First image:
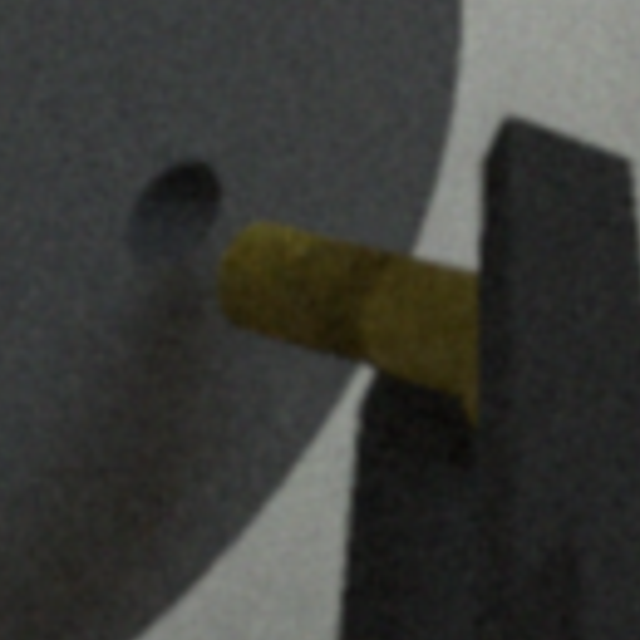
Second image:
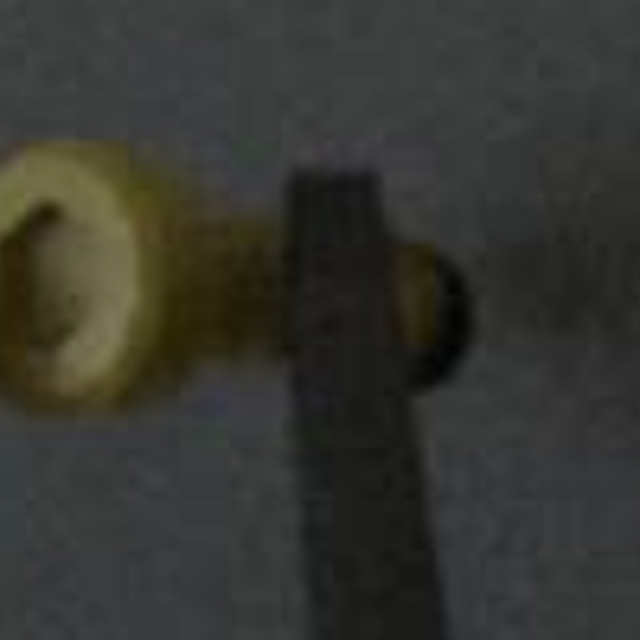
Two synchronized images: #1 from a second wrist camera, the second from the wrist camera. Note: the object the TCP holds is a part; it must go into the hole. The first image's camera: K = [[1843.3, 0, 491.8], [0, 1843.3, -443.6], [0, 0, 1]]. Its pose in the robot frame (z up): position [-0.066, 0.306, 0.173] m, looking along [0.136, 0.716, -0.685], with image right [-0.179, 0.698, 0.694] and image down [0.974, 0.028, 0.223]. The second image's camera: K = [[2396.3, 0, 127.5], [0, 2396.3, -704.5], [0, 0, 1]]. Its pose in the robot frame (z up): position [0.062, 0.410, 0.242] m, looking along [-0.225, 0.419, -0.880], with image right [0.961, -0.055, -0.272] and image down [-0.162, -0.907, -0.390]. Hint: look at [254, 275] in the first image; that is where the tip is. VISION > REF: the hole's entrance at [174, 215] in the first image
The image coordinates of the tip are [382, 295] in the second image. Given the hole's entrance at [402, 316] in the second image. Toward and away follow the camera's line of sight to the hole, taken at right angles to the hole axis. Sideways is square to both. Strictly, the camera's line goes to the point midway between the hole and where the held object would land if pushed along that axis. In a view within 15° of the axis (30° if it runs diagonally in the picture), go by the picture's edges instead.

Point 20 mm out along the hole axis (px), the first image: [301, 318]
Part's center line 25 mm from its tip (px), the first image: [443, 325]
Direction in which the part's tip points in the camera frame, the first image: [-0.73, 0.09, 0.68]
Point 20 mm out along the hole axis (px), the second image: [353, 311]
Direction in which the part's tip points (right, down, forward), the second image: [0.56, 0.34, 0.75]
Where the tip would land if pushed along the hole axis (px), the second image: [409, 298]
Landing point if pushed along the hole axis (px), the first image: [184, 218]
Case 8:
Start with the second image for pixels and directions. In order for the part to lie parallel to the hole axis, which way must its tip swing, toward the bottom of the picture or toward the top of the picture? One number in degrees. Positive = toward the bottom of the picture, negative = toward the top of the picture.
0
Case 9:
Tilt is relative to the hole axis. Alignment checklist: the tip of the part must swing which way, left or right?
left
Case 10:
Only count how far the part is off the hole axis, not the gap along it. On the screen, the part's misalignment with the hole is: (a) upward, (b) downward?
(a) upward
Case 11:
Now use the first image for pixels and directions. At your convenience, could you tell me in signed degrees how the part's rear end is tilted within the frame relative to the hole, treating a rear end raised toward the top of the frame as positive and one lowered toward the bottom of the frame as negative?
+15°
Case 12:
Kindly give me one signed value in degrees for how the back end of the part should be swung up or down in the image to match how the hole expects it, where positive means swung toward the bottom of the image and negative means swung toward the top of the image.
+15°
